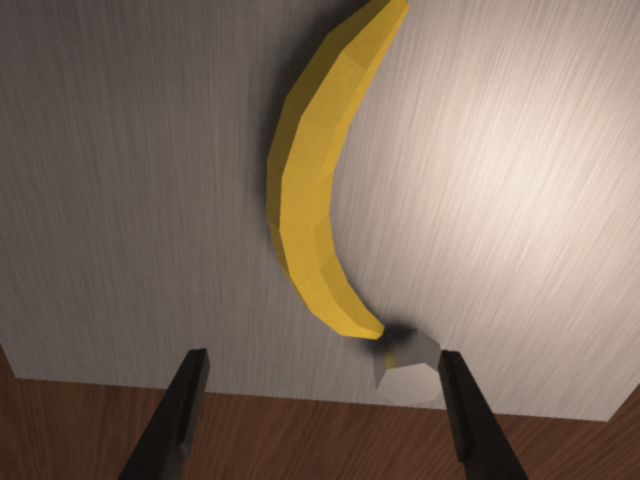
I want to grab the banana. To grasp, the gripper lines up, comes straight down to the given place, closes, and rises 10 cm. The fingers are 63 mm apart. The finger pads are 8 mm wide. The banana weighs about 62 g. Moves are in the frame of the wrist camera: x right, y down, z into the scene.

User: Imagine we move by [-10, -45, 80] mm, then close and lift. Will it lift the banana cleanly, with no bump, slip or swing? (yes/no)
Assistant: yes
